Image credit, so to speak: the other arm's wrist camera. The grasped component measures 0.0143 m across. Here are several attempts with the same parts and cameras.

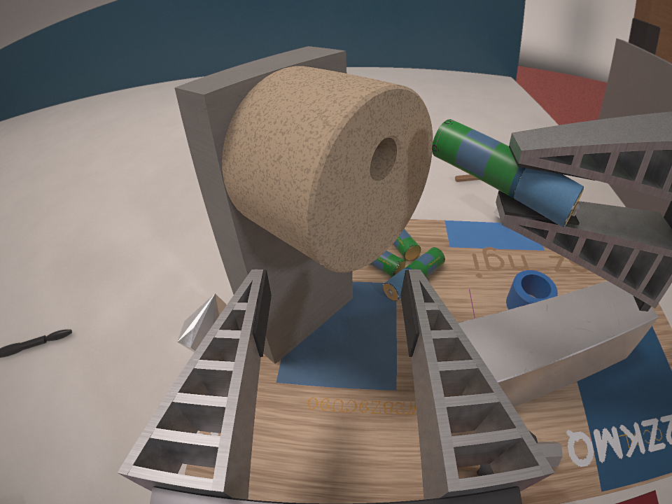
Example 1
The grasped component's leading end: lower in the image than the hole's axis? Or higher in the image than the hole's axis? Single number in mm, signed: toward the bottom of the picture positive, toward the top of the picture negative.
-13.8

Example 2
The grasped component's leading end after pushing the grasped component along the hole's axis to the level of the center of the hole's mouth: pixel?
(418, 129)

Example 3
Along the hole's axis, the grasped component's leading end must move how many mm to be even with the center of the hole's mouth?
10.1 mm

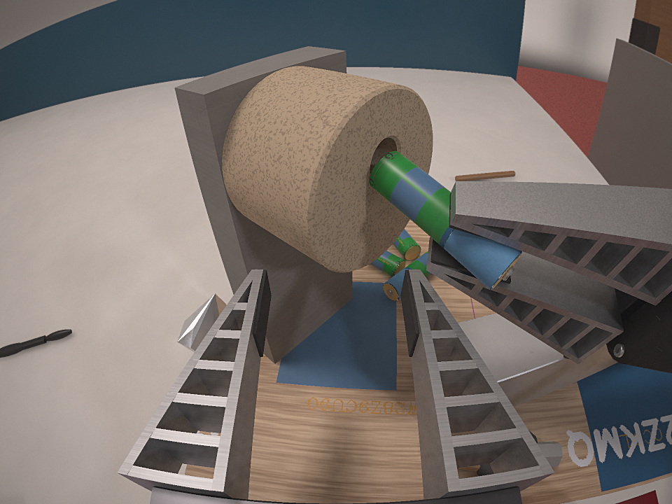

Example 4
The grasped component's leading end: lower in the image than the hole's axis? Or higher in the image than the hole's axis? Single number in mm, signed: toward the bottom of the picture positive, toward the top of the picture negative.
2.8

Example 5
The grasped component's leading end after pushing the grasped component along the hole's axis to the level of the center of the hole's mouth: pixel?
(379, 167)

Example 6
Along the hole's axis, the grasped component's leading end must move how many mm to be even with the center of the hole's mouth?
1.8 mm

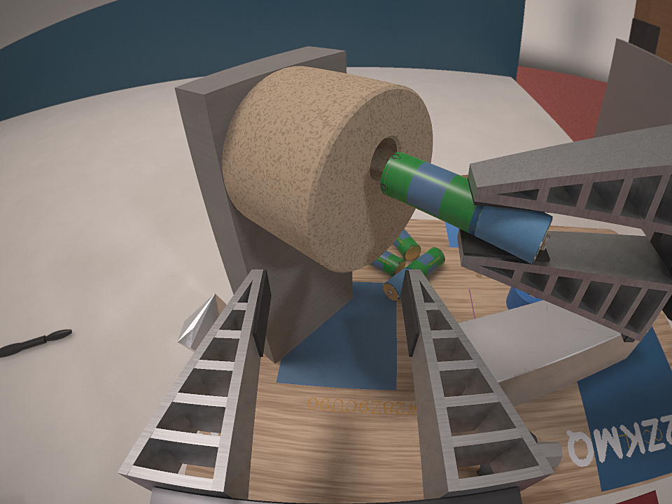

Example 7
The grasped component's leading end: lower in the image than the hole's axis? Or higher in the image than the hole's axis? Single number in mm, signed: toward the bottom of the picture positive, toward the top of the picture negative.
3.1

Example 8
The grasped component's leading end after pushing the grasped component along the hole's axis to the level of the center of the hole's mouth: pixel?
(376, 166)

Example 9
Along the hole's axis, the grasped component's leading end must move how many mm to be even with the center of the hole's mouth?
6.2 mm
